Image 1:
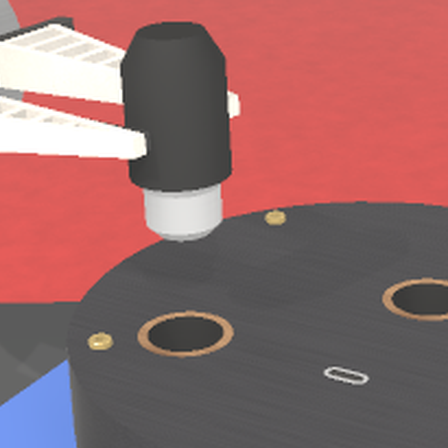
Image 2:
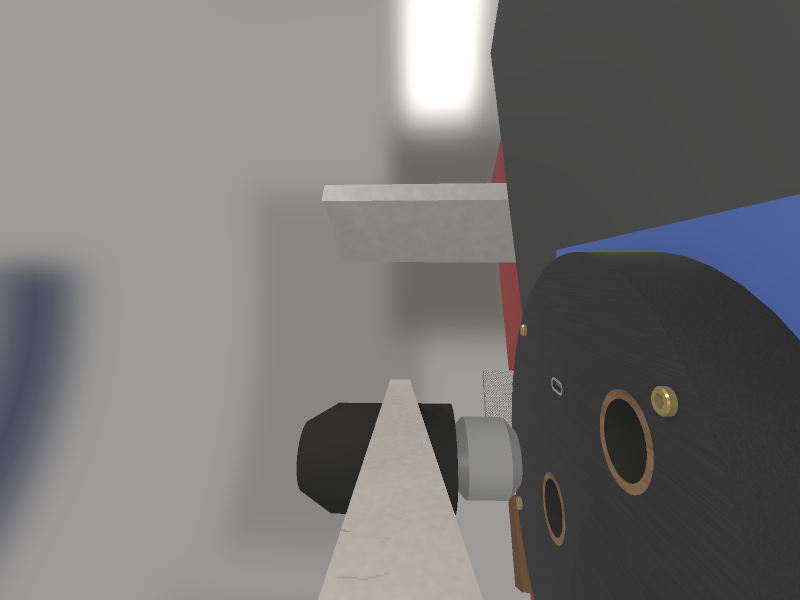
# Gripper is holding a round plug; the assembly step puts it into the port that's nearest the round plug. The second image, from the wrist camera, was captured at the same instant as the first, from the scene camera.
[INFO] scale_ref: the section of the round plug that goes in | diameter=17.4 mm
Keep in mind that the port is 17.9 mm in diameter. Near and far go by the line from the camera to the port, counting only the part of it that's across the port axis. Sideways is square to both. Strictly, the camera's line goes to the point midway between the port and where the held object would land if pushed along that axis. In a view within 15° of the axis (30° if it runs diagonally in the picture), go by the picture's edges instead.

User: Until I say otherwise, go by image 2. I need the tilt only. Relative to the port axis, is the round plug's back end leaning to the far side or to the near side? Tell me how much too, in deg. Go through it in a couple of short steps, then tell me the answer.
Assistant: Tip at (514, 457)
30 mm back along its center line: (381, 455)
If it were straight, that would be at (382, 452)
The difference has a component of 0.4 px to the near side
At about 0.47 px/mm, that's 0.4 / 0.47 = 0.9 mm
Its back end leans asin(0.9 / 30) = 2° that way, so its tip points to the far side
Answer: 2° to the near side
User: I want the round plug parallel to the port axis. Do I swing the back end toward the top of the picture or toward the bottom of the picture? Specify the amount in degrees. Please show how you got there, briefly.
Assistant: Tip at (514, 457)
30 mm back along its center line: (381, 455)
If it were straight, that would be at (382, 452)
The difference has a component of 3.4 px toward the bottom of the picture
At about 4.72 px/mm, that's 3.4 / 4.72 = 0.7 mm
Its back end leans asin(0.7 / 30) = 1° that way, so its tip points toward the top of the picture
Answer: 1° up
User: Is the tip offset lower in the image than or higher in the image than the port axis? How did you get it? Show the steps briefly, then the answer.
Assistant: Tip at (514, 457), port at (623, 439)
Gap along the axis ≈ 24.3 mm
Pushed straight in, it lands at (626, 461)
Its miss has a component of 22.3 px toward the bottom of the picture
Scale that way ≈ 4.91 px/mm
Offset = 22.3 / 4.91 = 4.5 mm
Answer: Lower
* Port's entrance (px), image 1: (185, 333)
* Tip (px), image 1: (185, 230)
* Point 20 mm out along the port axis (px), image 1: (181, 255)
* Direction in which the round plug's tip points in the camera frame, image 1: [0.04, 0.92, 0.38]
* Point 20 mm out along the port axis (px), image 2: (532, 436)
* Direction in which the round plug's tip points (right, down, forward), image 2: [1.00, 0.00, -0.03]
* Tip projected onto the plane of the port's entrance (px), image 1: (189, 324)
